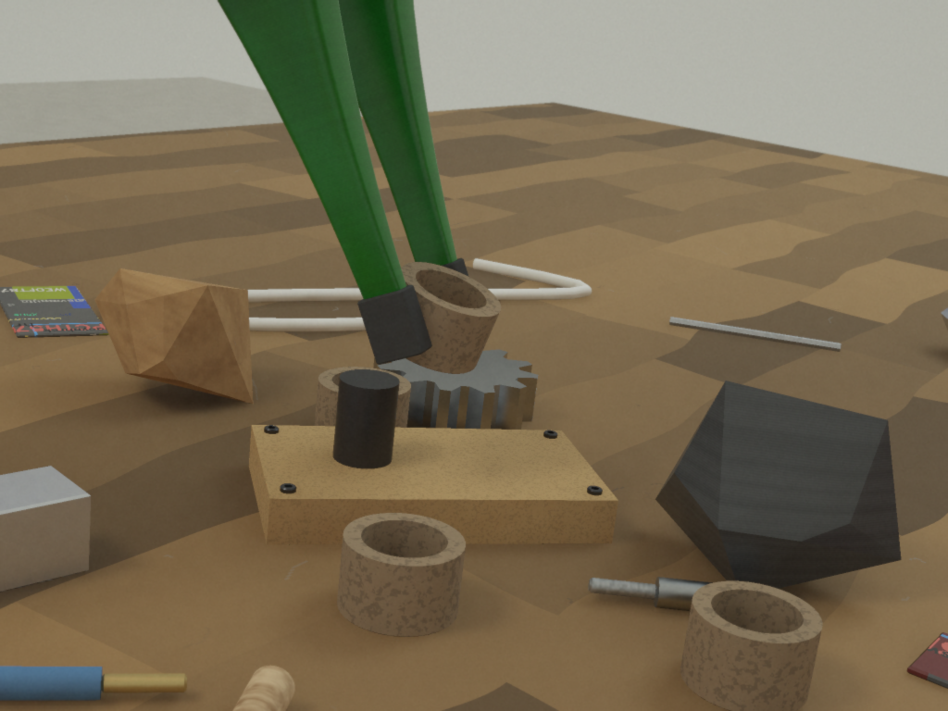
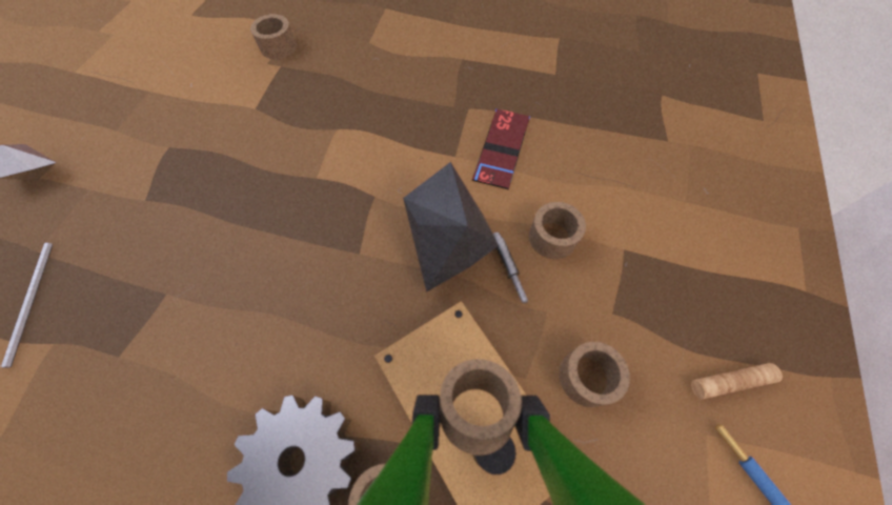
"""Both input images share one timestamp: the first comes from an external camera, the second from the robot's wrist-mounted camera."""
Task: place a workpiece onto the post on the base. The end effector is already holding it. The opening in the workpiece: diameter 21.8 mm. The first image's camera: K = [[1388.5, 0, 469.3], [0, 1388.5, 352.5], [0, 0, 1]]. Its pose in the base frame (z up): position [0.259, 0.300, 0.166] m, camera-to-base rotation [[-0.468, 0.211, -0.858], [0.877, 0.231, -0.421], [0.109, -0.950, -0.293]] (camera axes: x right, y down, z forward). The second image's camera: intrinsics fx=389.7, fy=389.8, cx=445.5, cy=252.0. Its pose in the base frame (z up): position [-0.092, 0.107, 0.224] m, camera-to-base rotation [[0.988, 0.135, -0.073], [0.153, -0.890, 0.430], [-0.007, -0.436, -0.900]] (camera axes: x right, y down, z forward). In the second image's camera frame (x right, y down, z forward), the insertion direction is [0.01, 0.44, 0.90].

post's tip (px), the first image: (369, 378)
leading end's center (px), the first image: (427, 345)
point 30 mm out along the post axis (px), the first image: (378, 279)
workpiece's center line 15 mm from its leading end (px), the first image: (445, 301)
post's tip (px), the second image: (495, 451)
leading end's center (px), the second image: (476, 415)
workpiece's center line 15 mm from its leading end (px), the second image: (479, 400)
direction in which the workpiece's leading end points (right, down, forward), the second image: [-0.02, 0.68, 0.73]
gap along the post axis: 10.8 mm
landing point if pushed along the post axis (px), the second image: (475, 416)
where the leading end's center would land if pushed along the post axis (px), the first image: (423, 381)
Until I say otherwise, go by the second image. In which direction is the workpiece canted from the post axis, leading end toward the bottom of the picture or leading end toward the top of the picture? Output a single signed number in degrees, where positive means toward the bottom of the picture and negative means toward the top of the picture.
17.0
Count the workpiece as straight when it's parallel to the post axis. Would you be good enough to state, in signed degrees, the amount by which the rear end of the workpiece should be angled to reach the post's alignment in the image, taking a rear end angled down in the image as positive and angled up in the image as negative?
+17.0°
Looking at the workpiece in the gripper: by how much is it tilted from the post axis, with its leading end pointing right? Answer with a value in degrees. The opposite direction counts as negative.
-1.5
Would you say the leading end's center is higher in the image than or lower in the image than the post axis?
higher
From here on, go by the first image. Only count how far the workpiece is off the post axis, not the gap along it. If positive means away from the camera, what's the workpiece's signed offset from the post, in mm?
+2.9 mm
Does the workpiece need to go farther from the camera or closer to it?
Closer to the camera, by 2.9 mm.
